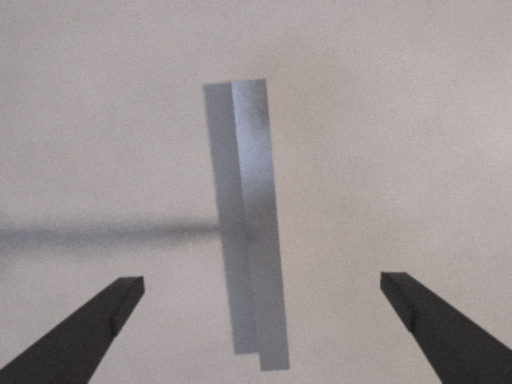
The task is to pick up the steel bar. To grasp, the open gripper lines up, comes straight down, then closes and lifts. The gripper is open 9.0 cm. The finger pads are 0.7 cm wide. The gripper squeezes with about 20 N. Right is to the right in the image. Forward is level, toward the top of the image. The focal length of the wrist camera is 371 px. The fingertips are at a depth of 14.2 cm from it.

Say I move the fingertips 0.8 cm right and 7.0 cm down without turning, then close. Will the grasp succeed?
Yes.

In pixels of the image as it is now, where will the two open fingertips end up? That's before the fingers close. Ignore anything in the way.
(196, 227) and (355, 224)

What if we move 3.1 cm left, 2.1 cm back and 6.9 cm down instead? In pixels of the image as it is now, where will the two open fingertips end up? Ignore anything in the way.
(130, 261) and (285, 258)

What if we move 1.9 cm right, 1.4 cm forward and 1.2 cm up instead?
(186, 263) and (451, 258)

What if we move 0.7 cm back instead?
(146, 299) and (378, 296)
